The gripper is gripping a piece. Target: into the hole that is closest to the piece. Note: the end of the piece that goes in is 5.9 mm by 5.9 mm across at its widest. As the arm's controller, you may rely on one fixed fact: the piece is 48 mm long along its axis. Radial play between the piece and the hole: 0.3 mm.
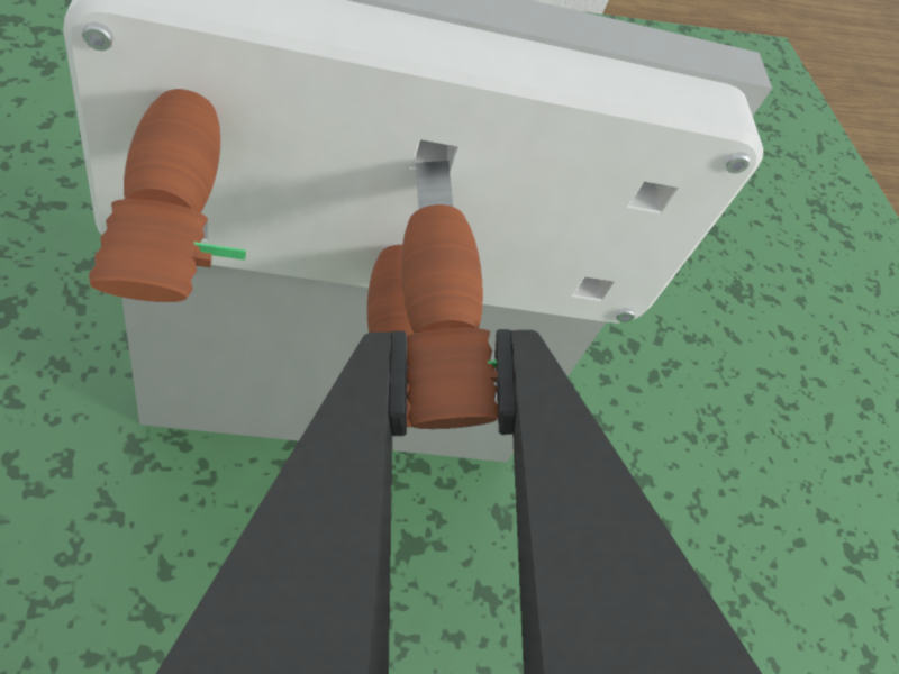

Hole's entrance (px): [434, 157]
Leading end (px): [432, 171]
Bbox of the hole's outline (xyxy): [412, 140, 456, 174]
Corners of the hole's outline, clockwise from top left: [420, 140], [456, 147], [447, 174], [412, 167]
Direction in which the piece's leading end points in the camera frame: [-0.08, -0.87, 0.48]
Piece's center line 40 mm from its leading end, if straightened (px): [431, 361]
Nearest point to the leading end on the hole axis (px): [434, 160]

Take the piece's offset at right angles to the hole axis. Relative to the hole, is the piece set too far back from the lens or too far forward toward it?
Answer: Too far back from the lens, 3 mm.

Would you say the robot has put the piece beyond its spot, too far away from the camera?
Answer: Yes

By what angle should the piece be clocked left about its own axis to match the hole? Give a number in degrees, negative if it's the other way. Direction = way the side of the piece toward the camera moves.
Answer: -15.3

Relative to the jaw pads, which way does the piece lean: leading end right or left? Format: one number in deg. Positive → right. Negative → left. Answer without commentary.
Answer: -3.9

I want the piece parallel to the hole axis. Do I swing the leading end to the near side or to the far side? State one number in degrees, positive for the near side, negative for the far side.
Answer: -5.9

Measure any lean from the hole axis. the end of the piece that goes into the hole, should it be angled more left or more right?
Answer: right

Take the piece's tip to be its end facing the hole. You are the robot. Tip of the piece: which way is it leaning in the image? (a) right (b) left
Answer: b

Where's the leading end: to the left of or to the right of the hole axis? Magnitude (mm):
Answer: 0 mm
